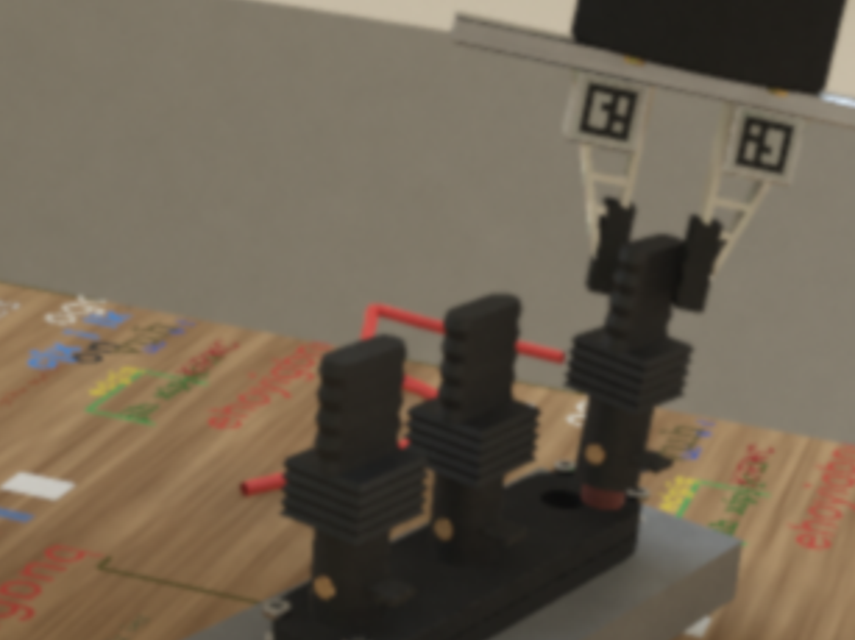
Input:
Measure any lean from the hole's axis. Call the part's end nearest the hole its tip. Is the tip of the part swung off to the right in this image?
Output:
No.

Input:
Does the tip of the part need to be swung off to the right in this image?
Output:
Yes.

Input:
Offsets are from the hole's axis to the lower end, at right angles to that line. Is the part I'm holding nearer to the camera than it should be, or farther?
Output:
It's nearer than it should be.

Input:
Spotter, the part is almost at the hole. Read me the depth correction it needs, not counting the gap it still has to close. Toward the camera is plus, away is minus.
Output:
-5.4 mm

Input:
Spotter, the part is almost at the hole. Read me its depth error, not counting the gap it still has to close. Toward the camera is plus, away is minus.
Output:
+5.4 mm

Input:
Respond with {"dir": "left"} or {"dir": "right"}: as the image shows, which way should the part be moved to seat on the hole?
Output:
{"dir": "left"}
